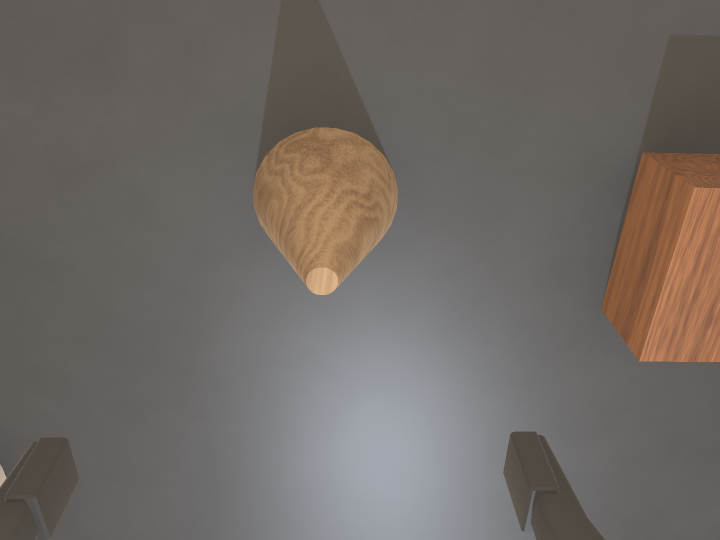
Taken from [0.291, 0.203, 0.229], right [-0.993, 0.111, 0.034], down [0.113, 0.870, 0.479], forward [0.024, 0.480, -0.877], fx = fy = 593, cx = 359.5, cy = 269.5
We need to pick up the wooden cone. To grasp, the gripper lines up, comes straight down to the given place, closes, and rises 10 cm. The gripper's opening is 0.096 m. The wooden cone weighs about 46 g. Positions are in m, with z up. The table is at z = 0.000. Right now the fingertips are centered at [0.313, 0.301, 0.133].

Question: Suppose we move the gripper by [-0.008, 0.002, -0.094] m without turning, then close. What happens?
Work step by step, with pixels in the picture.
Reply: Open fingertips: [199, 262] and [464, 262]
Their height above the table: 0.039 m
Way in: clear.
The fingers overlap it by 0.030 m from their tips.
Width at the pads: 0.030 m
Once gripped, the pads press on it about 25° from head-on.
Weight: about 46 g
Center of mass: [324, 218], 0.008 m horizontally from the middle of where it's gripped
The pads can hold that.
Answer: It's held firmly, and lifts cleanly.

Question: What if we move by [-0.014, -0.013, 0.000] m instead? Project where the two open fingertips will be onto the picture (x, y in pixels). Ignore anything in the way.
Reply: [119, 407] and [571, 402]

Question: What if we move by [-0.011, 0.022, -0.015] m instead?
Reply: [168, 470] and [532, 465]

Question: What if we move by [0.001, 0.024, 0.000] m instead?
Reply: [103, 531] and [499, 524]

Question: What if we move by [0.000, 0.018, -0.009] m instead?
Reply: [113, 484] and [496, 479]
